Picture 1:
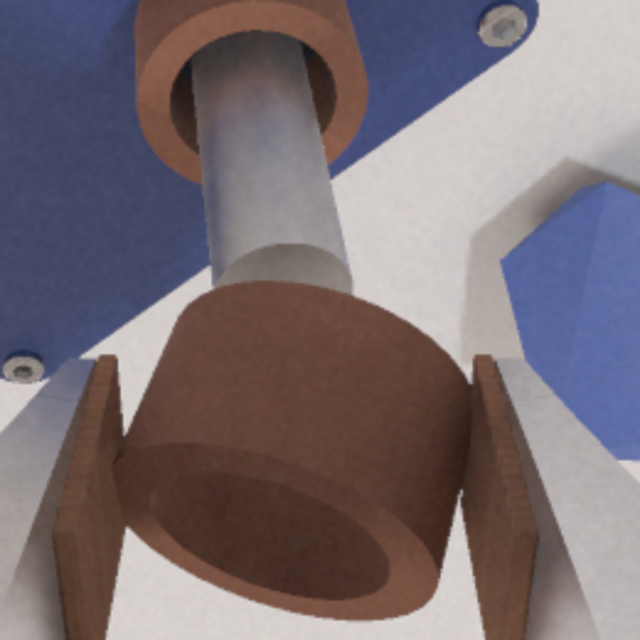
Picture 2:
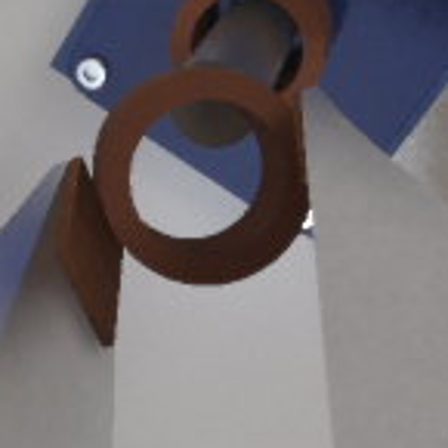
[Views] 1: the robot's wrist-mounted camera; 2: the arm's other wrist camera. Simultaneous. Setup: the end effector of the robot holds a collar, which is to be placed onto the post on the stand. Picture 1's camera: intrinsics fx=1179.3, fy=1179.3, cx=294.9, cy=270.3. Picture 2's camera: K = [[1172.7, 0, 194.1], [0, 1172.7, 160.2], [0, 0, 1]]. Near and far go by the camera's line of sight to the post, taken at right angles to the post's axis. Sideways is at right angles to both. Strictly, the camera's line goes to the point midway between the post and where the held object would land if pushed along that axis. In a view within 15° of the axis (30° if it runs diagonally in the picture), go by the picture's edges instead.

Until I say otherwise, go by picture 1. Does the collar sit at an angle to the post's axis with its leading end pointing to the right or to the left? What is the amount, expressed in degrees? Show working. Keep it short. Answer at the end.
Leading end at [322, 380]
10 mm back along its center line: [288, 481]
If it were straight, that would be at [339, 475]
The difference has a component of 51.7 px to the left
At about 12.59 px/mm, that's 51.7 / 12.59 = 4.1 mm
Its back end leans asin(4.1 / 10) = 24° that way, so its leading end points to the right
Answer: Right, 24°
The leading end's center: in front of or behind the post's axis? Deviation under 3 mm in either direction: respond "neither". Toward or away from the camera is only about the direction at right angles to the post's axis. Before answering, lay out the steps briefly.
Picture 1: leading end at [322, 380], post at [284, 295]
Picture 2: leading end at [191, 167], post at [212, 104]
Let g be the gap along the axis, d the offset away from picture 1's camera, and s the offset to the right in picture 1
s ≈ 2.1 mm
In picture 1 it looks 7.6 mm out along the axis: 0.71 g + 0.71 d - 0.01 s = 7.6
In picture 2 it looks 8.8 mm out along the axis: 0.35 g - 0.54 d + 0.77 s = 8.8
Solving: g = 14.6 mm, d = -3.8 mm
Answer: In front
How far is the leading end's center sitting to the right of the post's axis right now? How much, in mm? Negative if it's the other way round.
+2.1
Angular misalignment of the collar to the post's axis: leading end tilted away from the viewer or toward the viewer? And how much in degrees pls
Toward, 6°
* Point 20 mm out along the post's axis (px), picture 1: [310, 461]
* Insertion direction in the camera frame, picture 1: [-0.12, -0.68, 0.72]
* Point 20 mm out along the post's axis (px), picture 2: [185, 150]
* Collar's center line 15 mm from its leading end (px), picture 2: [208, 178]
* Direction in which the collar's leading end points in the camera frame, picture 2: [-0.15, -0.08, 0.99]
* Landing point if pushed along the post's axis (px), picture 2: [210, 132]
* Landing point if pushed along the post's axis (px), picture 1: [301, 263]
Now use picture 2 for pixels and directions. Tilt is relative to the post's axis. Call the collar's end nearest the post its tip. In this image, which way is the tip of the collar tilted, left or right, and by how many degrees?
Left, 9 degrees
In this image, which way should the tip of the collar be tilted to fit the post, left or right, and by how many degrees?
Right, 9 degrees
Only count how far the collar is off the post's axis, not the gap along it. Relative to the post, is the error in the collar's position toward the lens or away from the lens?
Away from the lens
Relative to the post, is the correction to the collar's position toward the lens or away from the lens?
Toward the lens
